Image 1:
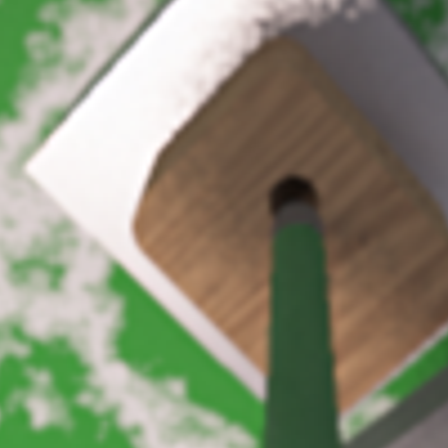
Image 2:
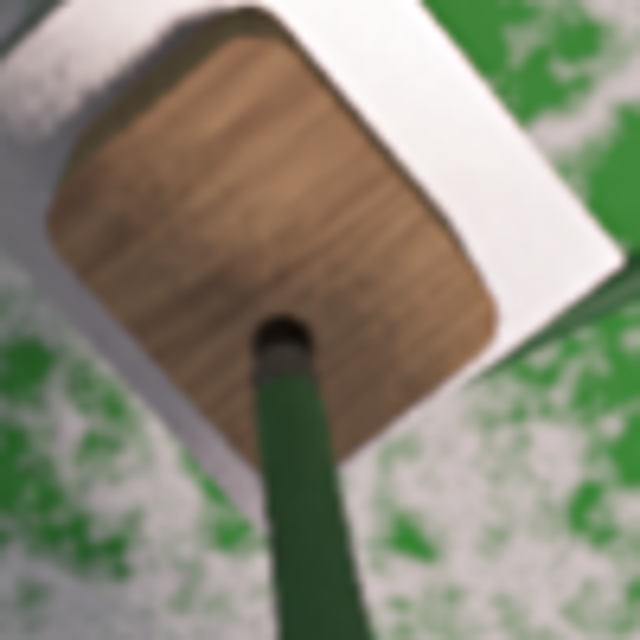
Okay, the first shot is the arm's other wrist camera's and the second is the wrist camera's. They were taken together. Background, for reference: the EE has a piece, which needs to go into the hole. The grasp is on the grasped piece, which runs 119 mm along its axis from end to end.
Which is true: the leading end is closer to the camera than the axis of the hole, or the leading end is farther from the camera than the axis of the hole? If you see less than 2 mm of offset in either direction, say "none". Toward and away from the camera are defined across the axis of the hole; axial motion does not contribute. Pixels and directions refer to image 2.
none

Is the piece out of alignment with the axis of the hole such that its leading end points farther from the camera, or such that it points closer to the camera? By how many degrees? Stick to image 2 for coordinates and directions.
0°

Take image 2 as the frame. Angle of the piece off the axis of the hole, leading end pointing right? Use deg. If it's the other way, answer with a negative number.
-1

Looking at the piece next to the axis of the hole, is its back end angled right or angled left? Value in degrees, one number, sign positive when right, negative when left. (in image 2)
1

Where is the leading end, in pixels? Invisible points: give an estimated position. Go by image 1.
[297, 228]

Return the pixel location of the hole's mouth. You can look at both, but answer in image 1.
[293, 201]

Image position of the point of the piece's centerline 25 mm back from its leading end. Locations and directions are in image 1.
[299, 278]

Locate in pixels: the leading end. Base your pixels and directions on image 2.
[283, 374]

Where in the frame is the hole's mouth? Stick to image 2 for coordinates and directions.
[282, 345]

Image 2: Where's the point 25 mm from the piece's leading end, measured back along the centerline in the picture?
[295, 450]

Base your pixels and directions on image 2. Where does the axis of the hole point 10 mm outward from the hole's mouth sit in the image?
[285, 370]

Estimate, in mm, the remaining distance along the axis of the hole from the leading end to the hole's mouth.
Unclear from this far: roughly 0 to 21 mm. A closer look would help.

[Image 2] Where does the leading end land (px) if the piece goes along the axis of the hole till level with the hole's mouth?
[279, 340]

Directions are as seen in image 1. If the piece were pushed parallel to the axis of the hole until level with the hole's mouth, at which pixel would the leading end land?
[296, 205]
